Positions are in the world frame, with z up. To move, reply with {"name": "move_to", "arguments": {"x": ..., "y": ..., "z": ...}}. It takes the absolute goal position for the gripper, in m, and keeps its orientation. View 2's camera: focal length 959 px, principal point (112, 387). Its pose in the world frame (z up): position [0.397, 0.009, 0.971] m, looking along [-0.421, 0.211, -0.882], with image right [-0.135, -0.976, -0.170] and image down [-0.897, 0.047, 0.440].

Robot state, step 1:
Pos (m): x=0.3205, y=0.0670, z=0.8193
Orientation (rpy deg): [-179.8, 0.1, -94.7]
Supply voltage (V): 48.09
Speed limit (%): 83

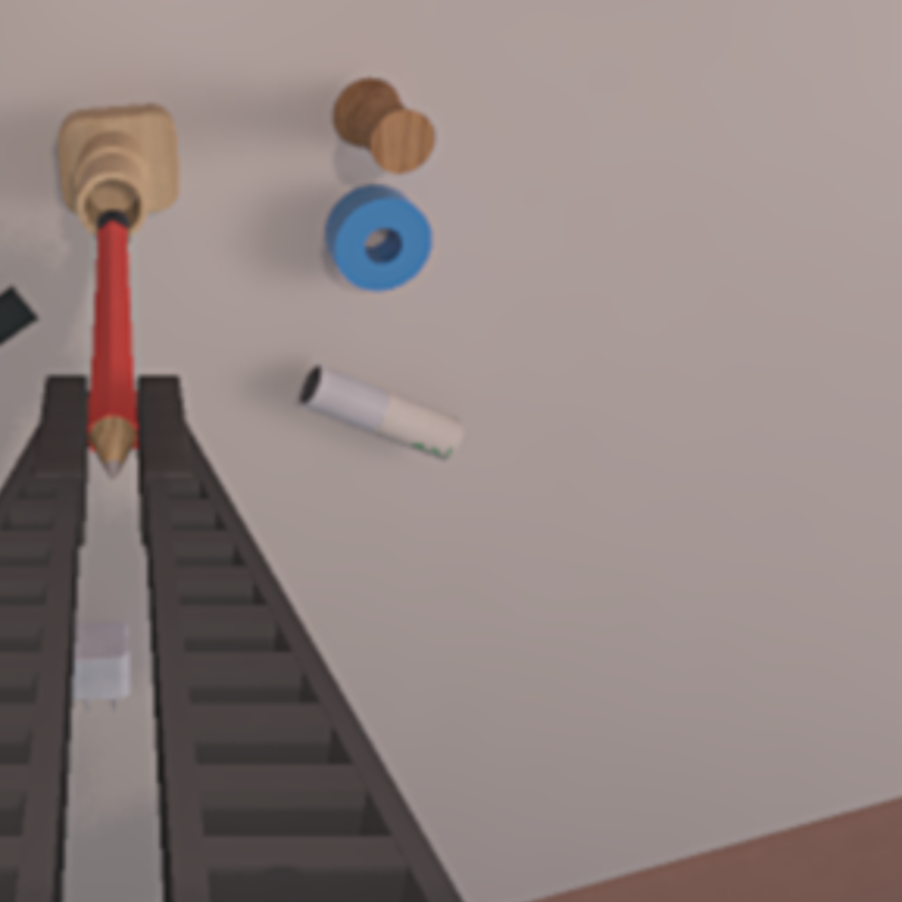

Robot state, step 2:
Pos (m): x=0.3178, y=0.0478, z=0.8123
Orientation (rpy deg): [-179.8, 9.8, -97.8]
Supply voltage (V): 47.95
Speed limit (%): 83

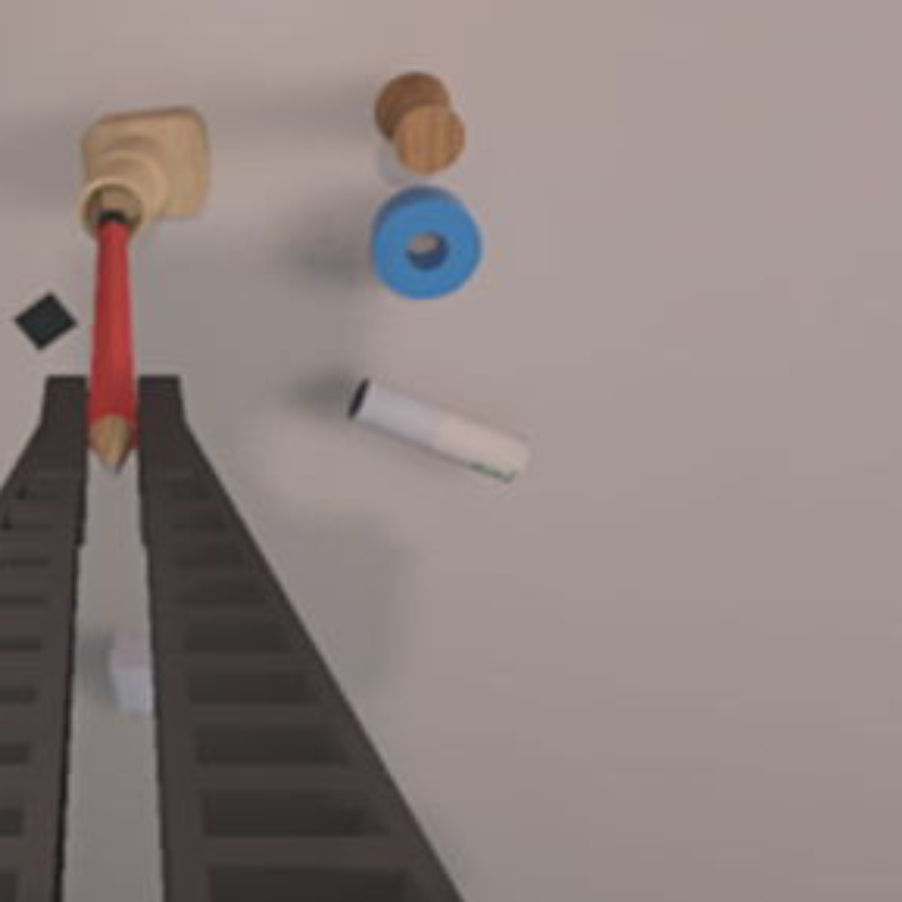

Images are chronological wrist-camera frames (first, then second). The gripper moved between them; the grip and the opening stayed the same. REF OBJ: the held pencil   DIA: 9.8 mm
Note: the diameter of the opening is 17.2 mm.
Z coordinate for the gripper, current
0.8123
